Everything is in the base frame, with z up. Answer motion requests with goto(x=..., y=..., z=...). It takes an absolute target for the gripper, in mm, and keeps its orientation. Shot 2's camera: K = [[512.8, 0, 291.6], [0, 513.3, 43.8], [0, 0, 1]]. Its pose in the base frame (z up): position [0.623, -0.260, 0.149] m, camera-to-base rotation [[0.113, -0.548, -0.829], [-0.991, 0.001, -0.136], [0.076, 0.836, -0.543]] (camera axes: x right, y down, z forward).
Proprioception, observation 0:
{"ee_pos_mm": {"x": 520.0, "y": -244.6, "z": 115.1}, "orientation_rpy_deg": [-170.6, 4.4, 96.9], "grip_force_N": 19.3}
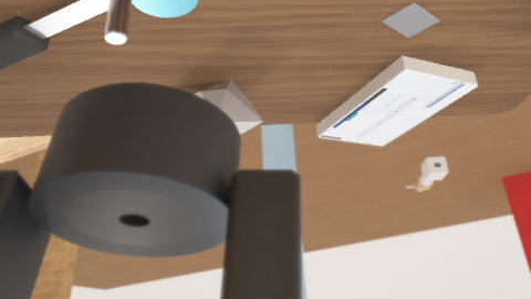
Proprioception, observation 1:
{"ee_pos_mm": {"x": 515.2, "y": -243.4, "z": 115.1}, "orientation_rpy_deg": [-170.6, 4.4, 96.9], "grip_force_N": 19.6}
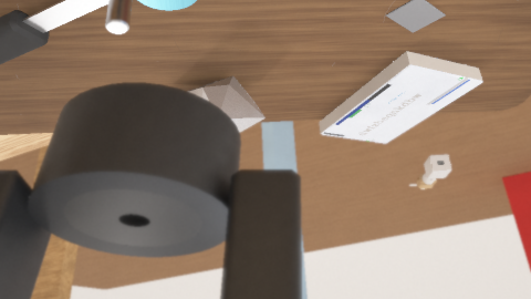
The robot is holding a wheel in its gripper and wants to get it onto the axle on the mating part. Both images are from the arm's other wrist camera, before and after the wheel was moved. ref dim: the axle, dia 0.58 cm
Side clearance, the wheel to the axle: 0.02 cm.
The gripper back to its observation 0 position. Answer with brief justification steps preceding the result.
Now at {"x": 515.2, "y": -243.4, "z": 115.1}
Move by {"x": 4.8, "y": -1.2, "z": 0.0}
x: 515.2 + 4.8 = 520.0
y: -243.4 - 1.2 = -244.6
z: 115.1 + 0.0 = 115.1
So: goto(x=520.0, y=-244.6, z=115.1)
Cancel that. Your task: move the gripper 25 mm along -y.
goto(x=515.2, y=-268.4, z=115.1)
